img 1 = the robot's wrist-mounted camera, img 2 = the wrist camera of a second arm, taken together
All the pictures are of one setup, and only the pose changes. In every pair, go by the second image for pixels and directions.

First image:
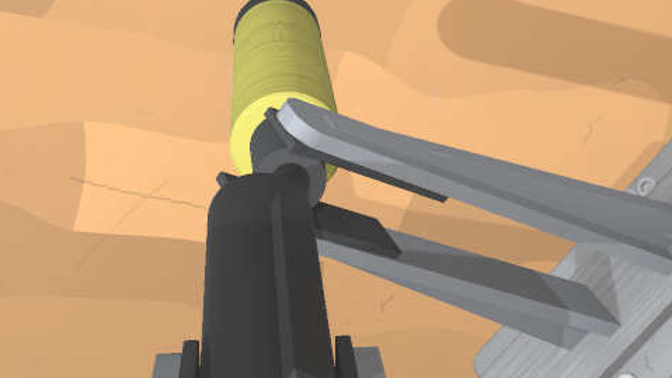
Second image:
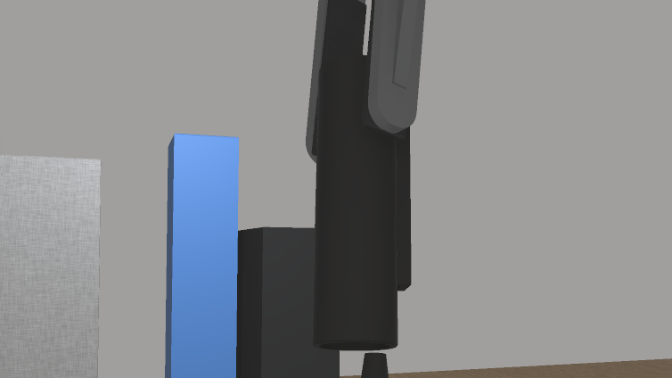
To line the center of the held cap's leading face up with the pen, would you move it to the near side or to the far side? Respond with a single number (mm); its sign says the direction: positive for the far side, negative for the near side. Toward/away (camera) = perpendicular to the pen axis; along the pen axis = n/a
-3.3
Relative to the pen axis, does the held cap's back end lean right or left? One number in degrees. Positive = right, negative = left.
-1
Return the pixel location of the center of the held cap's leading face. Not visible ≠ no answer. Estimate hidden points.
(354, 346)

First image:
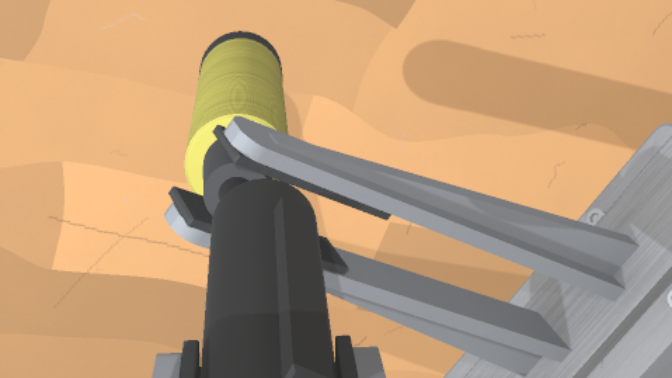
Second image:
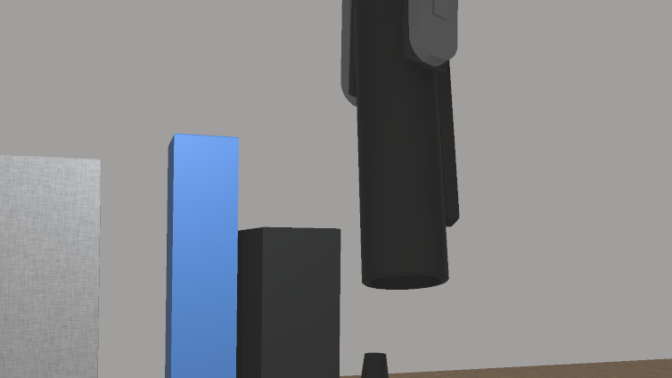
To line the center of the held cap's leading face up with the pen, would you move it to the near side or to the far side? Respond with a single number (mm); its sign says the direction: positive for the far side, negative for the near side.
1.5
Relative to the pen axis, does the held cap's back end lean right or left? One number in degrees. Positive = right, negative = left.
-3
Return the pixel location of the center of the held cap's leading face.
(405, 282)

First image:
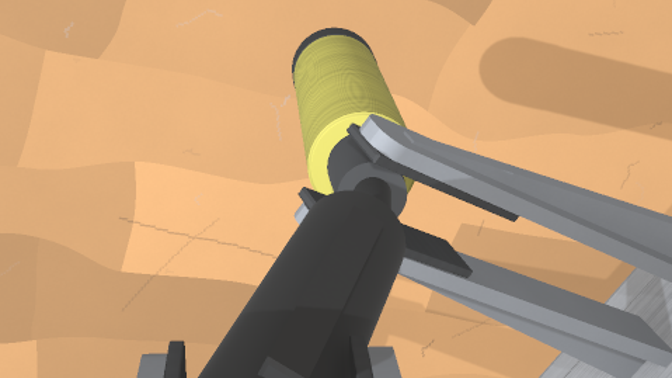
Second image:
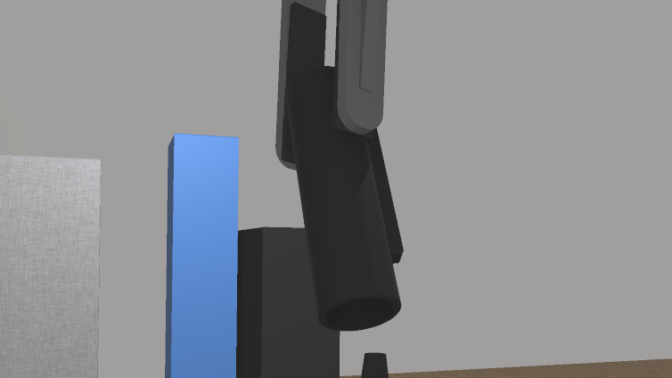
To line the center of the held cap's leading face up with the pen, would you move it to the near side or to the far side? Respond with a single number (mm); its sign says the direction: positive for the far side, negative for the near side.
-3.5
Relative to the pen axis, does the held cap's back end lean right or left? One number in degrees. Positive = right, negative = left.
-11
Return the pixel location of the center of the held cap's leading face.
(360, 314)

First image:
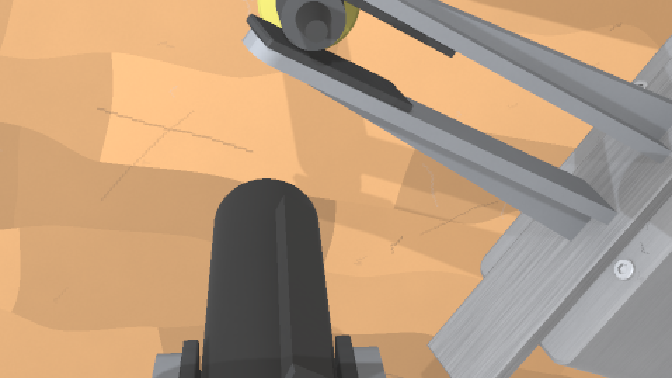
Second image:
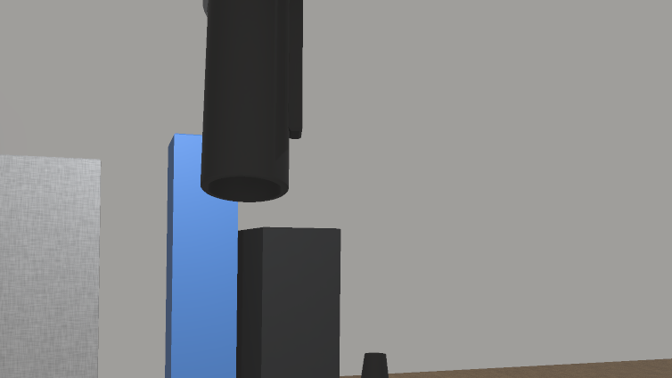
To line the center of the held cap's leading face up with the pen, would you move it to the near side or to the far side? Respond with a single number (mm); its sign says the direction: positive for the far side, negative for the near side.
3.6
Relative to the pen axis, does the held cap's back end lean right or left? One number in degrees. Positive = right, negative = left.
-3
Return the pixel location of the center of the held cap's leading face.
(244, 189)

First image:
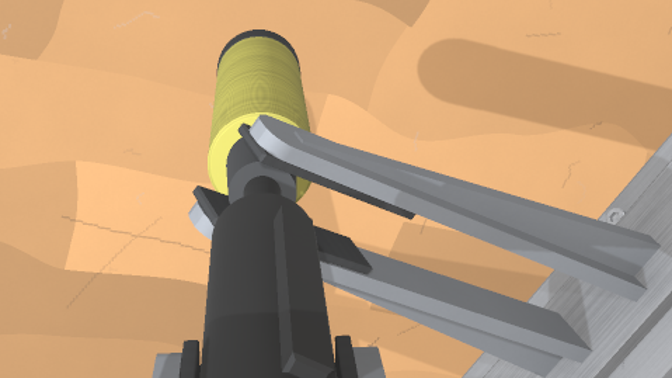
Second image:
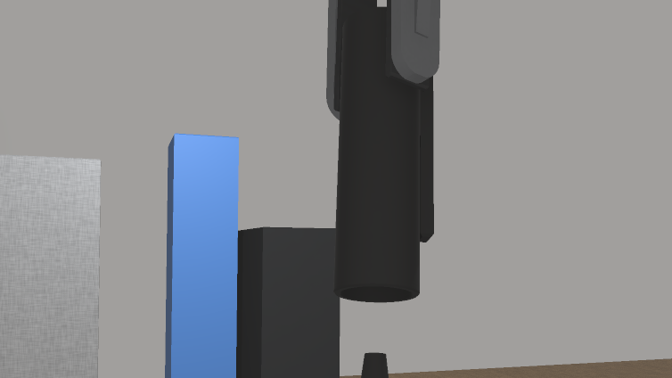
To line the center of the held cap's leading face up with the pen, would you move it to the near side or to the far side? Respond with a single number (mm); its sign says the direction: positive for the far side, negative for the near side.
0.0
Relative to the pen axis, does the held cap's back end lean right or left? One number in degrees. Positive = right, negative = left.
0
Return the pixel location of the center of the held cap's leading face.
(376, 294)

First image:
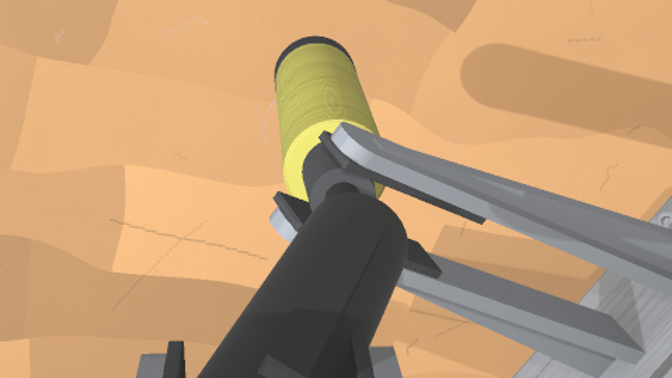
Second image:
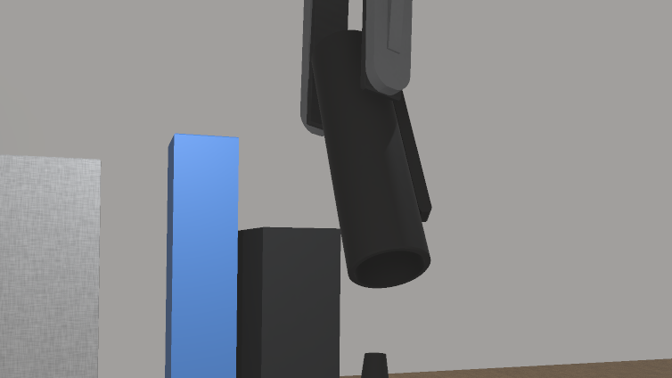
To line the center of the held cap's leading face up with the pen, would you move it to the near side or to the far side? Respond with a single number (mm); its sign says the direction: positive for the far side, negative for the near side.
-1.8
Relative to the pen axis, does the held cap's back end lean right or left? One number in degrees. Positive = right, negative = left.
-11
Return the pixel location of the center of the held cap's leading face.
(389, 269)
